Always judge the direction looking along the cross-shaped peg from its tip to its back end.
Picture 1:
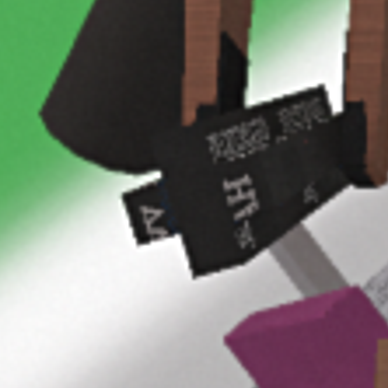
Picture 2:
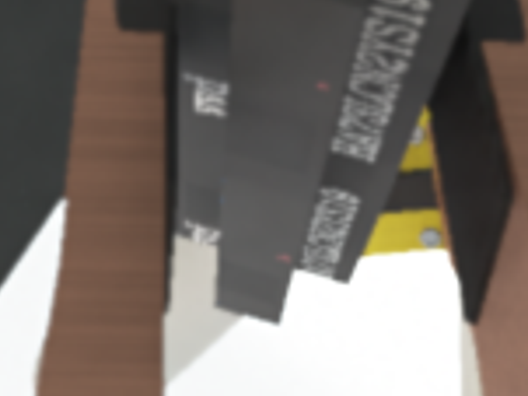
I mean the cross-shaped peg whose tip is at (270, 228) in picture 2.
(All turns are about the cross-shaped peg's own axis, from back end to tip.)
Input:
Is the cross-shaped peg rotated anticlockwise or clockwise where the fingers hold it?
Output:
Anticlockwise
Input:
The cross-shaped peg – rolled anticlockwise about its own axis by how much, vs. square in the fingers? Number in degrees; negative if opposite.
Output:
15.8
